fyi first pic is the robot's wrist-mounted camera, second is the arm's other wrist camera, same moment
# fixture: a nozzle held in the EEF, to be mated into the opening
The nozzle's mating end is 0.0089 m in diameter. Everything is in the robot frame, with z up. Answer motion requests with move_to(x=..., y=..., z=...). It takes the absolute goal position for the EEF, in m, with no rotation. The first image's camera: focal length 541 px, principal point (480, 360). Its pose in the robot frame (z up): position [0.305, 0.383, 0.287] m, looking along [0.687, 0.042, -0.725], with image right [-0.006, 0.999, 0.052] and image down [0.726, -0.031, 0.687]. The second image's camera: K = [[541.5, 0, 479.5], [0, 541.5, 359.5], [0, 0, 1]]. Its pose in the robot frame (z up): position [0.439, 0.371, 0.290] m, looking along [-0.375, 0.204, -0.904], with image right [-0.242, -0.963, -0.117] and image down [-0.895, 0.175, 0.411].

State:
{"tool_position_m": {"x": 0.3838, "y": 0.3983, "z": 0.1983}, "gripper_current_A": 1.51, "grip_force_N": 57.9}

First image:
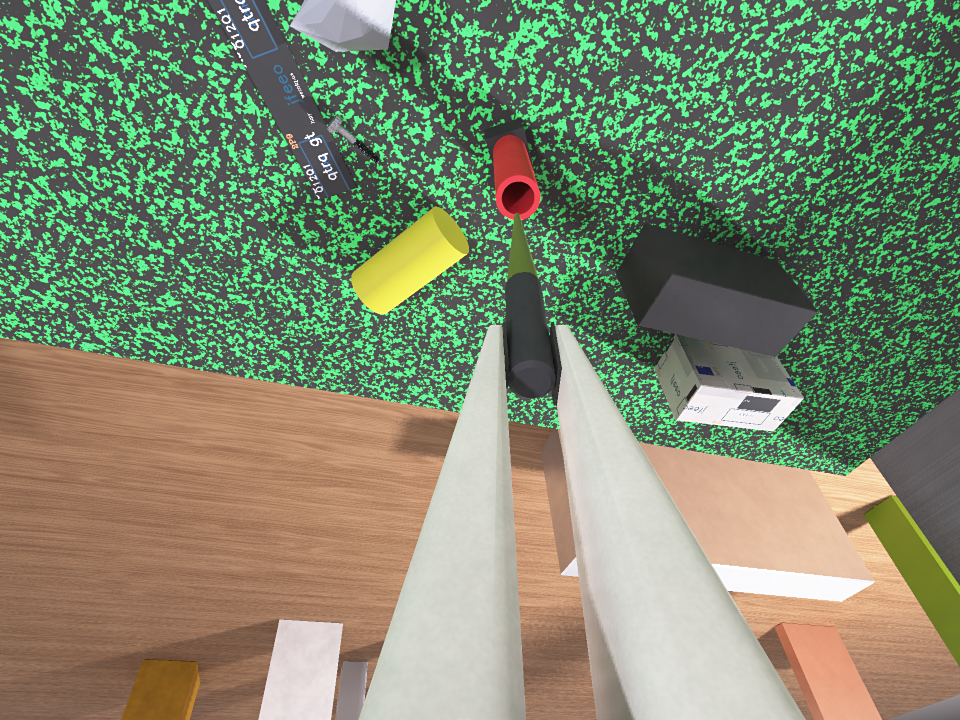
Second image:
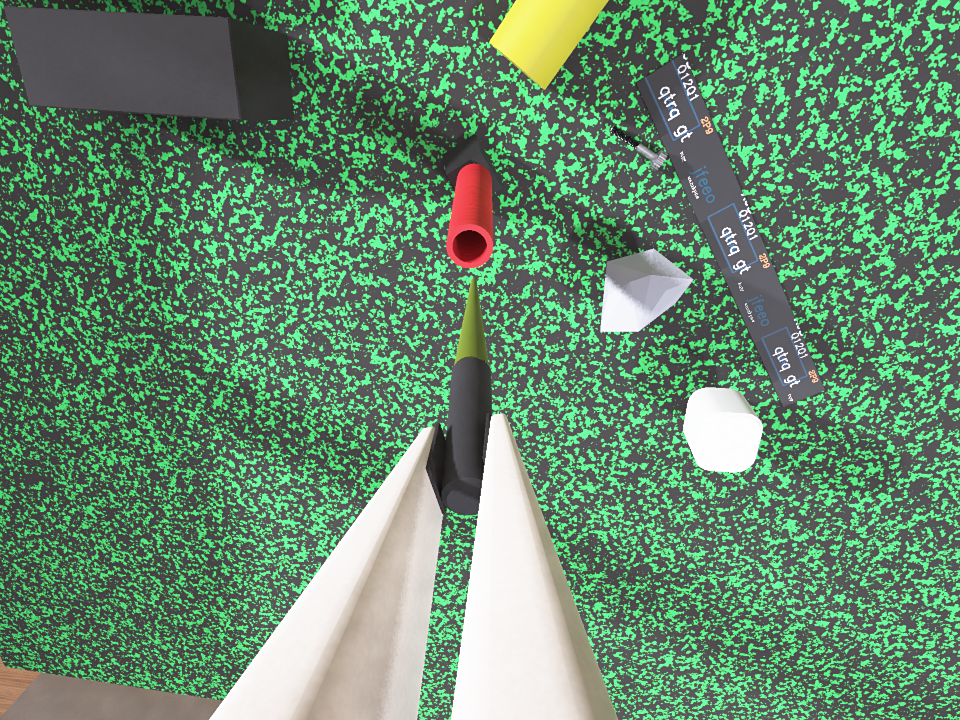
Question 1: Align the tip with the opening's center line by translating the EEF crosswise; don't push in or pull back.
move_to(x=0.3852, y=0.4001, z=0.1987)

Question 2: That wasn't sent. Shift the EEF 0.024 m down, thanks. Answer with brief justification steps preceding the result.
Now at {"x": 0.3838, "y": 0.3983, "z": 0.1983}
Move by {"x": 0.0000, "y": 0.0000, "z": -0.0240}
x: 0.3838 + 0.0000 = 0.3838
y: 0.3983 + 0.0000 = 0.3983
z: 0.1983 - 0.0240 = 0.1743
So: move_to(x=0.3838, y=0.3983, z=0.1743)

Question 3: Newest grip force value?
57.9 N
